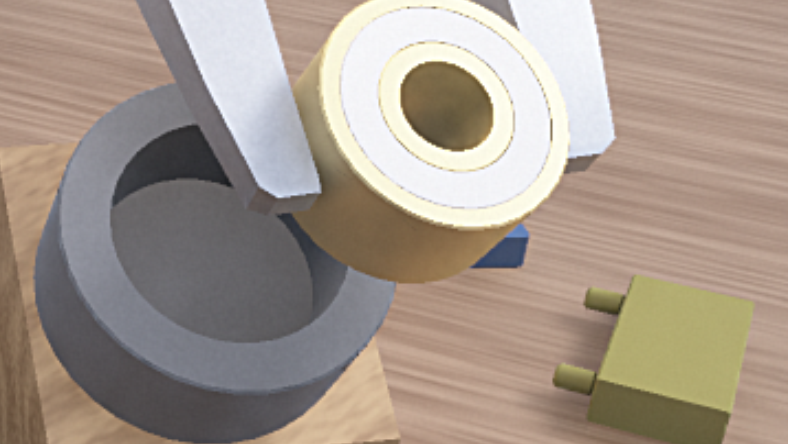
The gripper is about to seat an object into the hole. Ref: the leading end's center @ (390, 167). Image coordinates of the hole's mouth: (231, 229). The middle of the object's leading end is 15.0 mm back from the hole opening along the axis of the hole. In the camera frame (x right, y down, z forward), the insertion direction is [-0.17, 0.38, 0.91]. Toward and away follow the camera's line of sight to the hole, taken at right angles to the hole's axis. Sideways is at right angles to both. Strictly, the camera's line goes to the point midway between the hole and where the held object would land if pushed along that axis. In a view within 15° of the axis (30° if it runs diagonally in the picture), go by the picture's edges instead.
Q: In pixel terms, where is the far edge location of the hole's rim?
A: (288, 144)

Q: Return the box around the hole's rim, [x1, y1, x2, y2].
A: [110, 122, 349, 342]

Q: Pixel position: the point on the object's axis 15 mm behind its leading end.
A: (444, 108)

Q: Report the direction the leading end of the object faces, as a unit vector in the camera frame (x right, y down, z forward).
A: [-0.23, 0.35, 0.91]

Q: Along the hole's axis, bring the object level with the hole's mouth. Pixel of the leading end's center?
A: (350, 223)

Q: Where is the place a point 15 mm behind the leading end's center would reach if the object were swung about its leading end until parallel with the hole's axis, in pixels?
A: (436, 104)

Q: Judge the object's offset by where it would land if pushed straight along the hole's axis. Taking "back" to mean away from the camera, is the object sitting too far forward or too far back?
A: too far back

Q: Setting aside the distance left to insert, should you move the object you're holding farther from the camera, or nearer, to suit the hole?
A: Nearer

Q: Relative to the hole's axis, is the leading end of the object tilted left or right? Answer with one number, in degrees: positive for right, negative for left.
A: -4

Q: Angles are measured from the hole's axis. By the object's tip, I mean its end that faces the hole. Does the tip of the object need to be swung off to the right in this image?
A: Yes.
